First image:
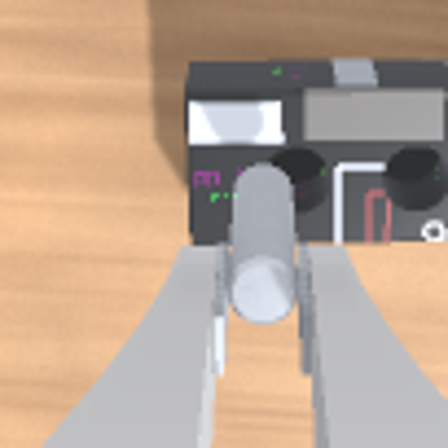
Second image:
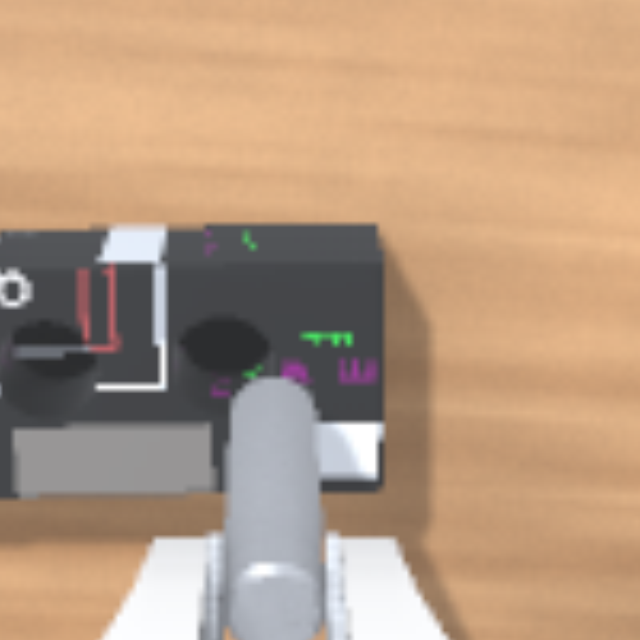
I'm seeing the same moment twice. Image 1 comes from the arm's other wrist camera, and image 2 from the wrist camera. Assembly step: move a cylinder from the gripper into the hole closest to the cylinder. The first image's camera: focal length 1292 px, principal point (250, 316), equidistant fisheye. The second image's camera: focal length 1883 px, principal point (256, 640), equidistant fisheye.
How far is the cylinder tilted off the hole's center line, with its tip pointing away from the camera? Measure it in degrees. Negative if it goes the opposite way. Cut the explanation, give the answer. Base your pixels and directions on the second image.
-3.7
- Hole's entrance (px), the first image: (296, 180)
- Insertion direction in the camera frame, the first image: [0.01, -0.44, 0.90]

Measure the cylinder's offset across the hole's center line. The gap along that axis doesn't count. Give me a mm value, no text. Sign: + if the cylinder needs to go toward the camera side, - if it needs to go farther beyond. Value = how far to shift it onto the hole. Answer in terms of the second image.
1.8

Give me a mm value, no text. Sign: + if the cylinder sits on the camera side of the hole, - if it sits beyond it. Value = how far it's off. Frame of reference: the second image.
-1.8
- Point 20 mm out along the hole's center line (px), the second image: (218, 426)
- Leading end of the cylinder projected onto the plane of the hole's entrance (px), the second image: (272, 383)
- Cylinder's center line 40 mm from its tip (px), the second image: (274, 590)

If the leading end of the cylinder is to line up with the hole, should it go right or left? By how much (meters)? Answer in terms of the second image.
Left, 0.0056 m

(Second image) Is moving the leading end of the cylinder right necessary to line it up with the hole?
No
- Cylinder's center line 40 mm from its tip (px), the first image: (262, 281)
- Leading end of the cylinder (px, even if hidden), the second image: (273, 413)
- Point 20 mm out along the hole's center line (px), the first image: (299, 226)
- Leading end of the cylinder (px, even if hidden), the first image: (263, 190)
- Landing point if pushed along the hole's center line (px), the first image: (263, 169)
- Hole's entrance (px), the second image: (223, 366)
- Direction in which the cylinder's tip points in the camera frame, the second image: [0.00, -0.50, 0.87]

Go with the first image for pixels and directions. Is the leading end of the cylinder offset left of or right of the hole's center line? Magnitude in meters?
Left, 0.0055 m

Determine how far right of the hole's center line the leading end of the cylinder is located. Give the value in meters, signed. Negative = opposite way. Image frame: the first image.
-0.0055
